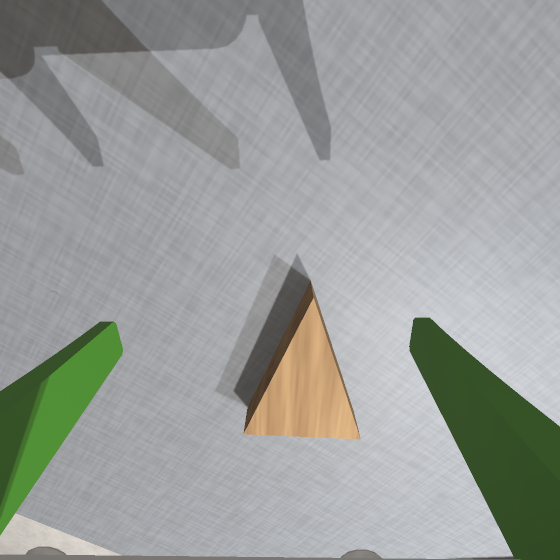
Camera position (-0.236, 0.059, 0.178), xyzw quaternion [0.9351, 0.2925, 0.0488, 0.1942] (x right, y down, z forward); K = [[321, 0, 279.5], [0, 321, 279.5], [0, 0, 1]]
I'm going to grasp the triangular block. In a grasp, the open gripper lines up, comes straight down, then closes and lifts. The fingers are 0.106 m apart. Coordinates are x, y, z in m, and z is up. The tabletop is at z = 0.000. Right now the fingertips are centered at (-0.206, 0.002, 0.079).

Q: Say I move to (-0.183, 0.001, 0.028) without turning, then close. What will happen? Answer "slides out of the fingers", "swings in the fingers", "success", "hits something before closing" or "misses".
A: misses

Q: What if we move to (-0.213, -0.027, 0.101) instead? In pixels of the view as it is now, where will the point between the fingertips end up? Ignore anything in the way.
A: (192, 425)

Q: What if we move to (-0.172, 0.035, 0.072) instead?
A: (391, 308)

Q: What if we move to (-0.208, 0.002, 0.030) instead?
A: (266, 279)

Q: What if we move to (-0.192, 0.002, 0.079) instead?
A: (296, 355)

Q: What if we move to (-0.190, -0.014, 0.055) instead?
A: (276, 348)

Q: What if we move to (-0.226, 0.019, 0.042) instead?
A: (252, 239)

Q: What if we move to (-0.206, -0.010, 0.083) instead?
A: (245, 363)

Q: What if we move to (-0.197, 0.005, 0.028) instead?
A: (289, 284)
